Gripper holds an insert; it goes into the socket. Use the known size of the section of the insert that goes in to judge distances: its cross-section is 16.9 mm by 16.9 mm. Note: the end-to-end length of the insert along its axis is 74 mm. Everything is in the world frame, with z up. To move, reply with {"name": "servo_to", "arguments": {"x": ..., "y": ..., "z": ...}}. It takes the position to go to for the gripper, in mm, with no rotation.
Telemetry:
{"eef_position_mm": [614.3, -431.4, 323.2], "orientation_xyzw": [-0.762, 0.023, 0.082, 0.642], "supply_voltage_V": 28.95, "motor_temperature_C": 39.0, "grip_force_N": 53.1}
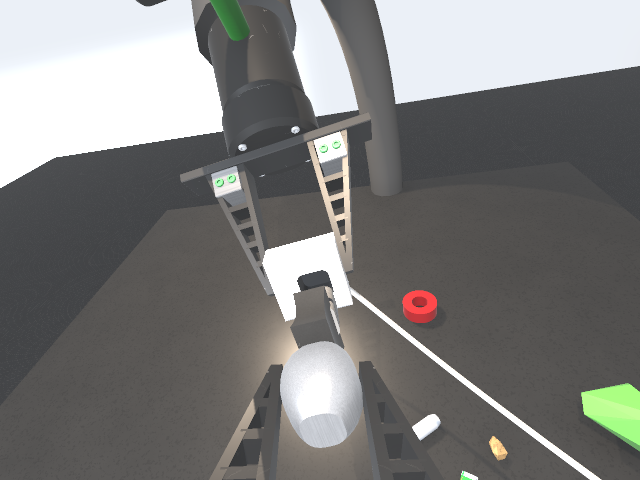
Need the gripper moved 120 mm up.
{"name": "servo_to", "arguments": {"x": 614.3, "y": -431.4, "z": 443.2}}
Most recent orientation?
[-0.762, 0.023, 0.082, 0.642]
